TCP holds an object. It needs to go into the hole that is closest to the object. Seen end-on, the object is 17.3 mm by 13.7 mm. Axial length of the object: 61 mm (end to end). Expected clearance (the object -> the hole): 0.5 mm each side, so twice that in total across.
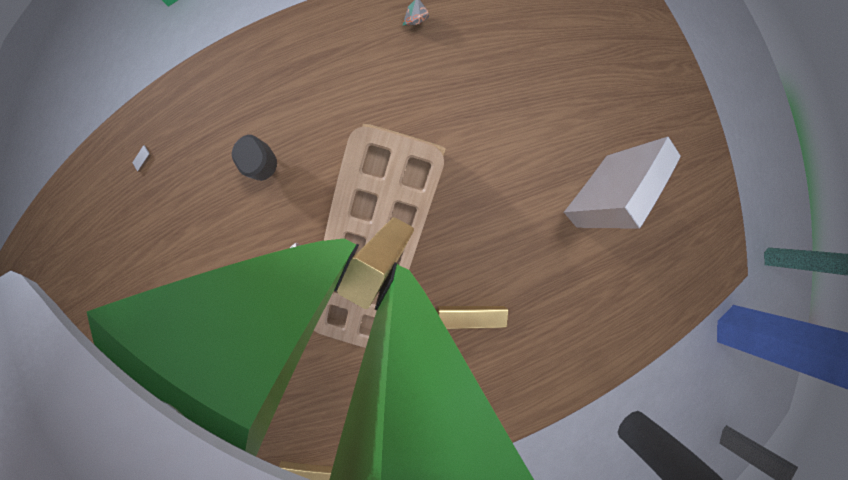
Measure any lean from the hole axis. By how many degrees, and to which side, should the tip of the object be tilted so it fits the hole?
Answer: 8° to the left
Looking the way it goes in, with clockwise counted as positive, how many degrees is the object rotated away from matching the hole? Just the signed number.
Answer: +10
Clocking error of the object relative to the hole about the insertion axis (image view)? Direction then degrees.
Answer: CW 10 deg
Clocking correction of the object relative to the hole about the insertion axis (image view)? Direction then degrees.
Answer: CCW 10 deg
